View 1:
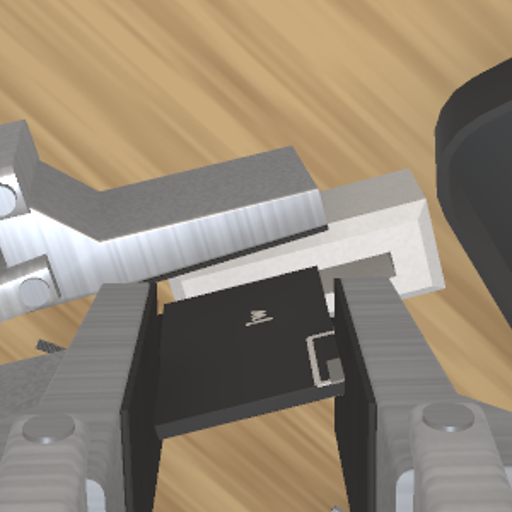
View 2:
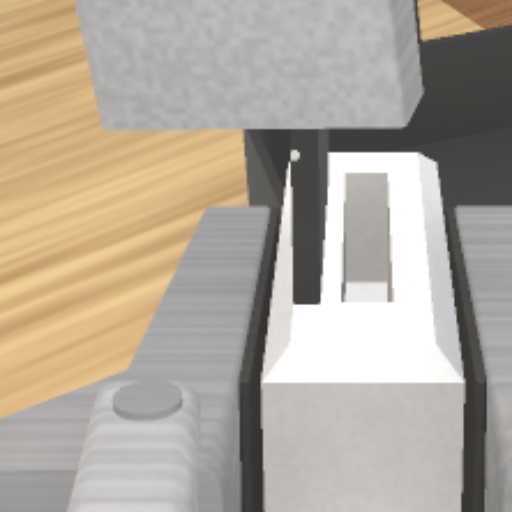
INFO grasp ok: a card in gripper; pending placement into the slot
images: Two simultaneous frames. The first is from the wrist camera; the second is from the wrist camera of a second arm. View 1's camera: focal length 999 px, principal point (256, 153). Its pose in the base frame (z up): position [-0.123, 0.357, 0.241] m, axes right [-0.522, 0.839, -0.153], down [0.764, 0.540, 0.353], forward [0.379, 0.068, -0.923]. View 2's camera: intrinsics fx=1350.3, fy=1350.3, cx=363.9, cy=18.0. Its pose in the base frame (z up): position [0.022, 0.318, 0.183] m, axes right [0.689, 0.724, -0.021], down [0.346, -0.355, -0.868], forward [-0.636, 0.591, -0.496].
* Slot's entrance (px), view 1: (312, 284)
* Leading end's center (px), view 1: (242, 290)
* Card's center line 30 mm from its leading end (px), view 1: (250, 401)
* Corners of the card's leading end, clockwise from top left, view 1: (163, 303), (317, 264), (320, 276), (167, 315)
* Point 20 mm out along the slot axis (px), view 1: (326, 350)
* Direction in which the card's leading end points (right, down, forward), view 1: [-0.05, -0.33, 0.94]
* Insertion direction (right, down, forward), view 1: [-0.05, -0.33, 0.94]
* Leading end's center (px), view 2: (312, 234)
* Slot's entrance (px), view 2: (366, 231)
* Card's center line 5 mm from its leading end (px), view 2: (312, 181)
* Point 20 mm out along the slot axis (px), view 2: (366, 30)
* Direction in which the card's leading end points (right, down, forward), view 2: [0.00, 0.95, 0.31]
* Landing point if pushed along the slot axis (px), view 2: (313, 286)
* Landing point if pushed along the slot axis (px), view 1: (240, 275)
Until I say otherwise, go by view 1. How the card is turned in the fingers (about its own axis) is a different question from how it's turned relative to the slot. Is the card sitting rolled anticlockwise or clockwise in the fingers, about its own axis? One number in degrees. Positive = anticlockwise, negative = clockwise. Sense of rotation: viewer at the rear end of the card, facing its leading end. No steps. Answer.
+13
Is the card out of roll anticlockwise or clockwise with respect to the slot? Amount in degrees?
0°
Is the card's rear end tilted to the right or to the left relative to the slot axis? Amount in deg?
0°
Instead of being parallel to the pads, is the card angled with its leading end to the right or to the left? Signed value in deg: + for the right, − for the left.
-2
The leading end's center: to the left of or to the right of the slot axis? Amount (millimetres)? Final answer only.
Left, 10.9 mm
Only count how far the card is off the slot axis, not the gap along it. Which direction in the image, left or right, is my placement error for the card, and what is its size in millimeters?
Left, 10.9 mm
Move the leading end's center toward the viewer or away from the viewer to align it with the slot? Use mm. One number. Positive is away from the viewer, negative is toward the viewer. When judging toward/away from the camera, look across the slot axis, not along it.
+3.4
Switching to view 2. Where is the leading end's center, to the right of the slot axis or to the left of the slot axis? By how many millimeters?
Left, 4.8 mm
